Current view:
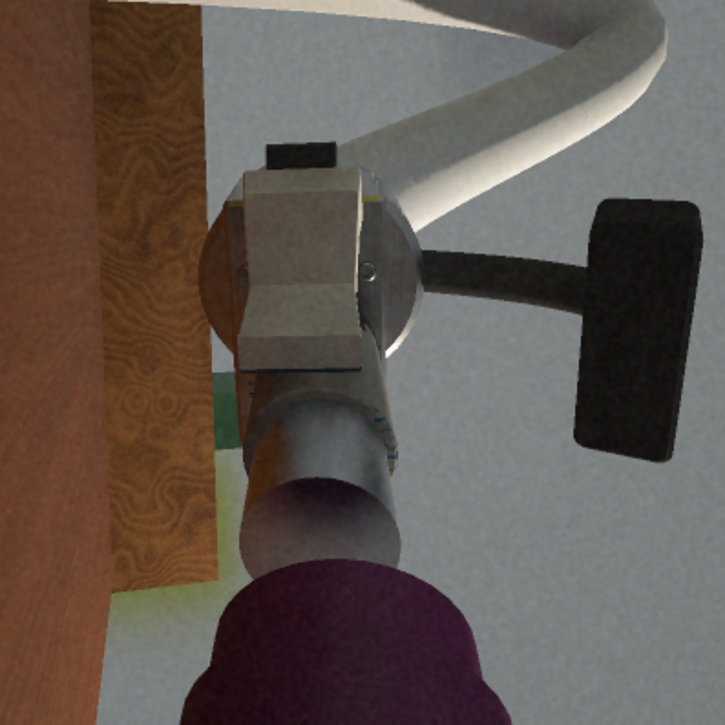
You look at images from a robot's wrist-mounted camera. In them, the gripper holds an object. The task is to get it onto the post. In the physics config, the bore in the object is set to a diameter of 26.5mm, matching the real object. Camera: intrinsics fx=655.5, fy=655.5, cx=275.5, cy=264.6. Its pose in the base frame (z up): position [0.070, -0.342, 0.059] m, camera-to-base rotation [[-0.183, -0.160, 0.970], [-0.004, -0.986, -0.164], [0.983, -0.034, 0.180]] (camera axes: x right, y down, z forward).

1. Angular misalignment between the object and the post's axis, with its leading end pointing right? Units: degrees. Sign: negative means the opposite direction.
+1
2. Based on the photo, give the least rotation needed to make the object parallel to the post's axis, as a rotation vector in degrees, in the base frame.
[1, 1, -6]
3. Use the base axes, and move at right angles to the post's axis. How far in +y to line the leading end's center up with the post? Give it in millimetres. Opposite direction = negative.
-2.2
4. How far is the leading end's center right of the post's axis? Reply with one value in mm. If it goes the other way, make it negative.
+3.0
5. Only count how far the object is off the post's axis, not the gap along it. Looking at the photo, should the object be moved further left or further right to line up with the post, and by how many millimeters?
Further left, 3.0 mm
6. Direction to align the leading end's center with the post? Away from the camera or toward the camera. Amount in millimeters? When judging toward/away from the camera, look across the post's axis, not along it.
2.1 mm away
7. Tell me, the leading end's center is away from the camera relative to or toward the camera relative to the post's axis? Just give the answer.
toward
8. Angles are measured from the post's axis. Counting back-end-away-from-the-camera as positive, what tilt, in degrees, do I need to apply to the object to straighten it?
-6 degrees
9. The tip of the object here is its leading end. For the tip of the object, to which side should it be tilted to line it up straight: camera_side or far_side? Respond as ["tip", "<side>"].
["tip", "far_side"]
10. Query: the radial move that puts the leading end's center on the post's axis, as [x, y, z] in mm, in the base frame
[1.0, -2.2, -2.8]
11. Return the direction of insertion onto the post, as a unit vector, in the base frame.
[0.96, 0.14, 0.25]
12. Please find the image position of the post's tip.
(319, 546)
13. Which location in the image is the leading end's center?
(343, 652)
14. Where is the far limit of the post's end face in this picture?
(320, 610)
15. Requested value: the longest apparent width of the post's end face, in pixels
162
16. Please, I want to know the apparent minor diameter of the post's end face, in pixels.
133
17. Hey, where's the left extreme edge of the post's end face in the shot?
(239, 545)
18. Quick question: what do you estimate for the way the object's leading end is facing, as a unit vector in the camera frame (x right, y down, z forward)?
[0.09, -0.40, 0.91]
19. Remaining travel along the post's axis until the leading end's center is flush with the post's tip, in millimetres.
20.4 mm
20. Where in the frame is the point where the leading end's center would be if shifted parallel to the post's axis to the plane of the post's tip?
(339, 534)
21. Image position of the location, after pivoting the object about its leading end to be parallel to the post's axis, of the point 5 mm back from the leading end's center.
(345, 690)
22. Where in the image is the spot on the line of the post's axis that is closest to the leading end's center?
(318, 665)
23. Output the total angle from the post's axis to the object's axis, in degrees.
6
